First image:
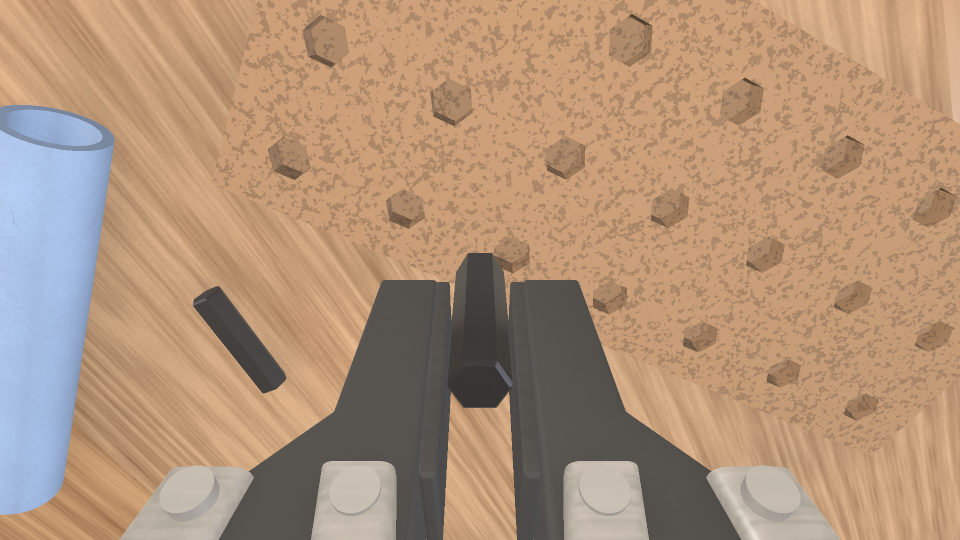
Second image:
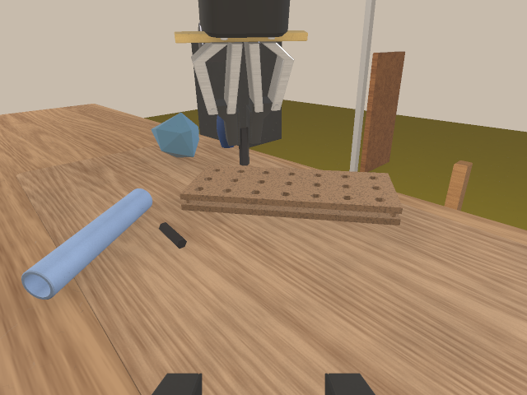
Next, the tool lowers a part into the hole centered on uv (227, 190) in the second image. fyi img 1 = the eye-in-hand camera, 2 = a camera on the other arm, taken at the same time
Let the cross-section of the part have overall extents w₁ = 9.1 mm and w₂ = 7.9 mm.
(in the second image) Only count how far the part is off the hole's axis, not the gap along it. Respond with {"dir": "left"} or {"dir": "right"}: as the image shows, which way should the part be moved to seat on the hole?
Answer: {"dir": "left"}
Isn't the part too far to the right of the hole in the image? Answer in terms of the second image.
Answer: Yes
